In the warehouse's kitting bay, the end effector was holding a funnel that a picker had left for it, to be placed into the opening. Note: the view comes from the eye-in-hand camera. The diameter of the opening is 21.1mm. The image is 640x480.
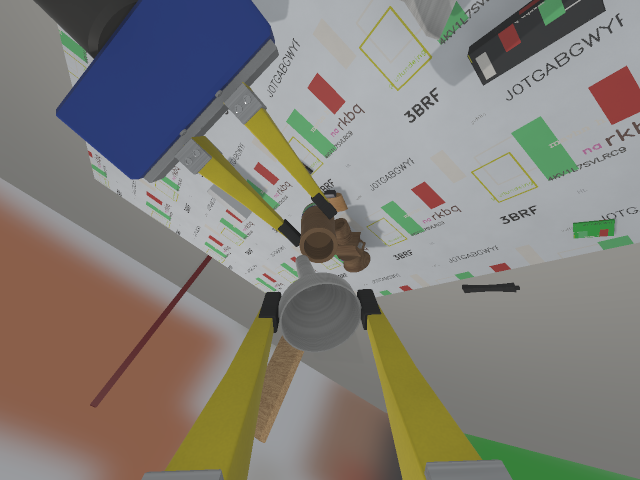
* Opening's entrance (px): [318, 246]
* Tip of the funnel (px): [302, 261]
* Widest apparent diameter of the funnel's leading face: 14 px
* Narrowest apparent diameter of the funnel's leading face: 12 px
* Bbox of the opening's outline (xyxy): [303, 232, 333, 259]
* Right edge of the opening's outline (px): [333, 246]
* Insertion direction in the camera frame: [-0.02, -0.36, 0.93]
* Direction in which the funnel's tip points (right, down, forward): [-0.21, -0.36, 0.91]
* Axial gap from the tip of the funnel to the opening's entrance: 1.1 mm
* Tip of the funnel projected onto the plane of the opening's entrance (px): [302, 260]
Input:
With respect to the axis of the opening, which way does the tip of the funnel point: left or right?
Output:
Left
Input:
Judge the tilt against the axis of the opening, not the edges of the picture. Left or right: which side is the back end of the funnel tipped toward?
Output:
Right
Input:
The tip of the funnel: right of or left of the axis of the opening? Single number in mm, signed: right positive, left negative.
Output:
-11.4
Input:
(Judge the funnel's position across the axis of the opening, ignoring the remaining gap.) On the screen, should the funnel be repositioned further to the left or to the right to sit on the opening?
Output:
It should be repositioned further to the right.
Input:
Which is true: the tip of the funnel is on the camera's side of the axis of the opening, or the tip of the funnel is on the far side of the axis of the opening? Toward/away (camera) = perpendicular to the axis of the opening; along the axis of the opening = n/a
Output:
Far side
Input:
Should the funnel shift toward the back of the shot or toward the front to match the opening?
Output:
Toward the front
